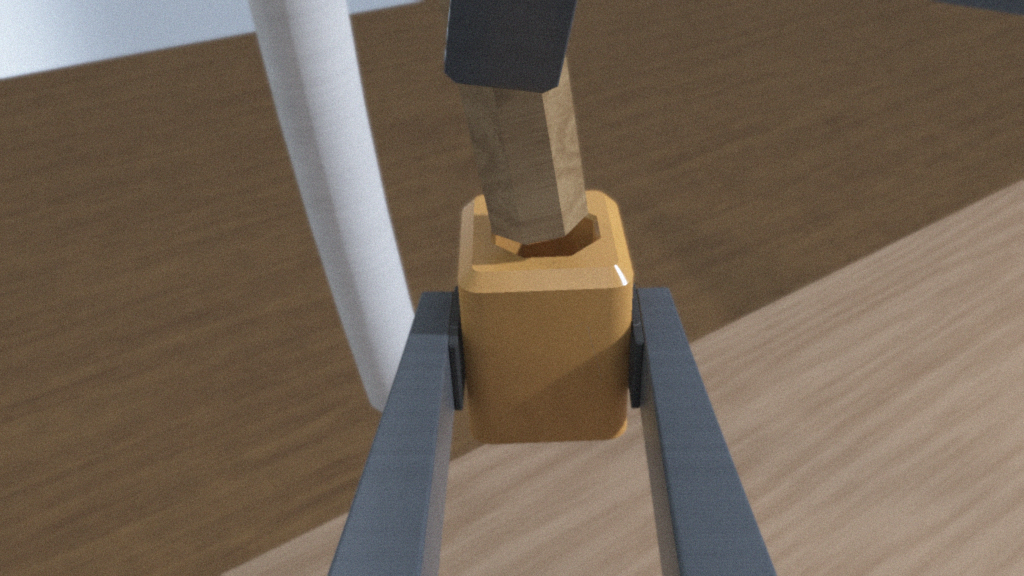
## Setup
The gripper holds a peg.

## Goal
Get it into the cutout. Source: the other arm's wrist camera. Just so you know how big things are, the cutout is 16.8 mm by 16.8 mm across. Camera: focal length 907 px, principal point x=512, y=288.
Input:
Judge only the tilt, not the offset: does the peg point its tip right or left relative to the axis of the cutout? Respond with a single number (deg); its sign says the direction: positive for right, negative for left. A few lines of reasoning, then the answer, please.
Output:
Tip at x=538, y=215
20 mm back along its center line: x=518, y=108
If it were straight, that would be at x=535, y=98
The difference has a component of 17.4 px left
At about 6.7 px/mm, that's 17.4 / 6.7 = 2.6 mm
Its rear end leans asin(2.6 / 20) = 7° that way, so its tip points right
Answer: 7

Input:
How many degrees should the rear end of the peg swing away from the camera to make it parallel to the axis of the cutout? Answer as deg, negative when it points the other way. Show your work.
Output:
If it were straight, the peg would be seen about 61° from end-on
It's seen about 54° from end-on
Its rear end leans 61 - 54 = 7° closer to the camera, so its tip points farther from the camera
Answer: 7

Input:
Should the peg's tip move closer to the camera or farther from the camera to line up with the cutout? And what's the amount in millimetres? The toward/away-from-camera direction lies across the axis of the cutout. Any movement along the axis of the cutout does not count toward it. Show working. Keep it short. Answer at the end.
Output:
Tip at x=538, y=215, cutout at x=544, y=228
Gap along the axis ≈ 4.4 mm
Pushed straight in, it lands at x=538, y=238
Its miss has a component of 9.6 px closer to the camera
Scale that way ≈ 3.01 px/mm
Offset = 9.6 / 3.01 = 3.2 mm
Answer: 3.2 mm farther

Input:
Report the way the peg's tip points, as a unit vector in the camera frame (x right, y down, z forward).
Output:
[0.17, 0.74, 0.65]

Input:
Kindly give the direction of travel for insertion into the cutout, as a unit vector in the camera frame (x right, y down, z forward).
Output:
[0.04, 0.83, 0.55]

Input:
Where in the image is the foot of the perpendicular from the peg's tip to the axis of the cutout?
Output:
x=544, y=206

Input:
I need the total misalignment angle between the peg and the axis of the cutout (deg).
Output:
11
